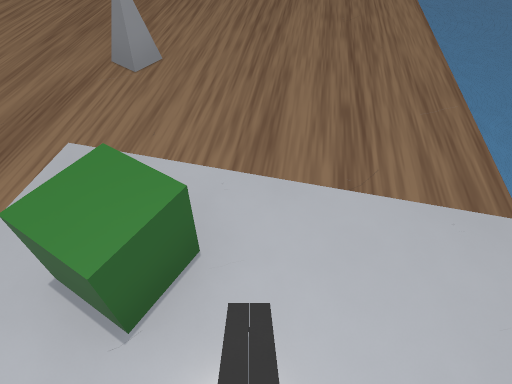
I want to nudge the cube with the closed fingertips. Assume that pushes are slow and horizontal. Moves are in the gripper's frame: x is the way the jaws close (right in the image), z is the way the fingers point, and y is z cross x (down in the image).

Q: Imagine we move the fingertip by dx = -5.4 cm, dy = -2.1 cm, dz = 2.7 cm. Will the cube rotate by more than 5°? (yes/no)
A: no
